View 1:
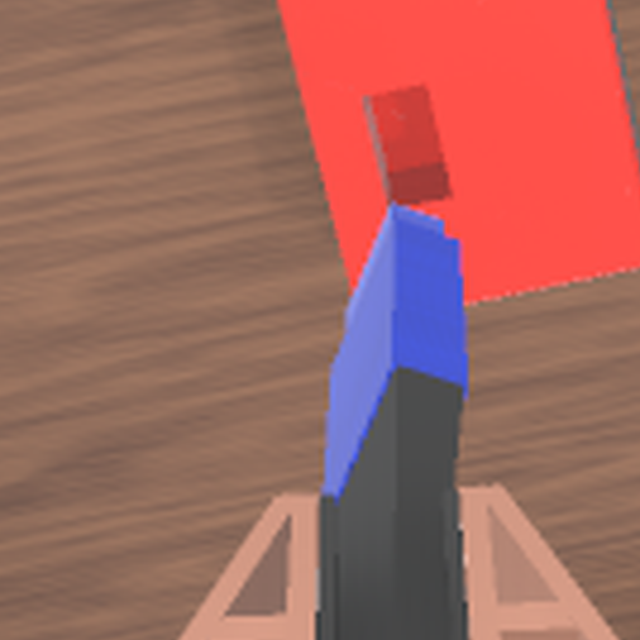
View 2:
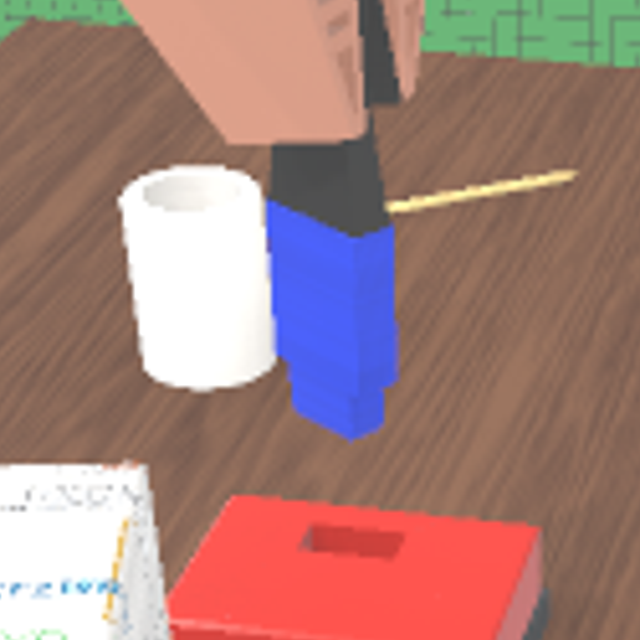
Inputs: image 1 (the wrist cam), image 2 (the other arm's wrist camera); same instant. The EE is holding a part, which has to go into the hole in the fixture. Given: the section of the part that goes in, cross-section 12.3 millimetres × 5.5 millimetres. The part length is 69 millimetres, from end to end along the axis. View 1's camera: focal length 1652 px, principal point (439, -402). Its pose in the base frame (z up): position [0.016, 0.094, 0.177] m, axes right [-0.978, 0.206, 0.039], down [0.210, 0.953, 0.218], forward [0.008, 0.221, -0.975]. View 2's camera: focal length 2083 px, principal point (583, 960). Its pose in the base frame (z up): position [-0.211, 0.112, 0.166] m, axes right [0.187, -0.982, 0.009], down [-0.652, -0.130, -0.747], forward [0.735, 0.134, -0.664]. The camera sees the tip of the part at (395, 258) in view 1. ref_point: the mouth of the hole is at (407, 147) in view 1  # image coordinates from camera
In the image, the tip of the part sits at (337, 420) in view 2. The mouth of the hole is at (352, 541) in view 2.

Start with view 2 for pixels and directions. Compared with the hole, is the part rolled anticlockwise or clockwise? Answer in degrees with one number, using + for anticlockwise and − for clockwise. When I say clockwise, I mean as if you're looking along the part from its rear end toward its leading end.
-33
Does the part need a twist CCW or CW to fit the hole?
It needs a 33° twist CCW.
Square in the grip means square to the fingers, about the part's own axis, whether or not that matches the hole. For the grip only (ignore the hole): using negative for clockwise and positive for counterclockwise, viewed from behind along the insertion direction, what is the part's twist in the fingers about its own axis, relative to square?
-22°
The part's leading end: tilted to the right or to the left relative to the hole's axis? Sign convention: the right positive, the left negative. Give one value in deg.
-2
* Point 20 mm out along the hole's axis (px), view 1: (411, 260)
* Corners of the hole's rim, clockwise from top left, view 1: (360, 97), (426, 83), (453, 197), (388, 211)
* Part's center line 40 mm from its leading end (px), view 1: (393, 574)
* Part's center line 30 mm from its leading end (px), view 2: (327, 197)
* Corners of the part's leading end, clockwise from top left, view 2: (297, 412), (324, 400), (379, 429), (351, 441)
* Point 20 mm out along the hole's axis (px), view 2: (342, 407)
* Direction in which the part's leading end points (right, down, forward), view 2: [-0.04, 0.75, 0.66]
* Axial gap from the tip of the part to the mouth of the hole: 17.1 mm
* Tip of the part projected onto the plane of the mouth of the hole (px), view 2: (346, 533)
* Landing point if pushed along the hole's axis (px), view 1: (393, 162)
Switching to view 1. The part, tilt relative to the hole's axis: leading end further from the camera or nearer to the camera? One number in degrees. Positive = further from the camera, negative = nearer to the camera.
1
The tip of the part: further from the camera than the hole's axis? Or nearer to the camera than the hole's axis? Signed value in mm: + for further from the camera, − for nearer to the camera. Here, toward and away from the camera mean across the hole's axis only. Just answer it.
1.7
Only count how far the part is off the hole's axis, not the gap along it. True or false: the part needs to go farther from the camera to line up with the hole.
False
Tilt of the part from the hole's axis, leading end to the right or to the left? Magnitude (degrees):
Right, 1°
